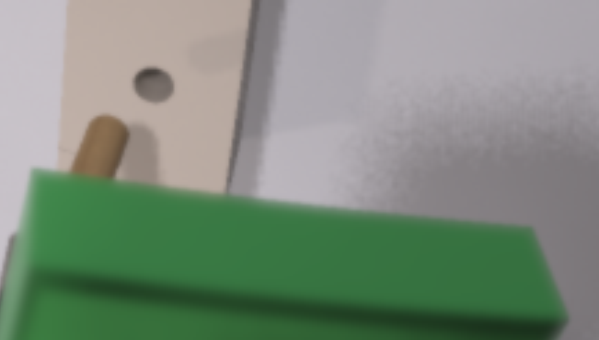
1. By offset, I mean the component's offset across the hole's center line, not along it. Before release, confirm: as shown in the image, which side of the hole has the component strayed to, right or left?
Left

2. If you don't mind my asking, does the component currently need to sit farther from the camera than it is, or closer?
farther

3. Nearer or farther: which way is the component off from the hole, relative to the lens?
Nearer

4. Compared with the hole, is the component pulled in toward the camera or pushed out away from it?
Pulled in
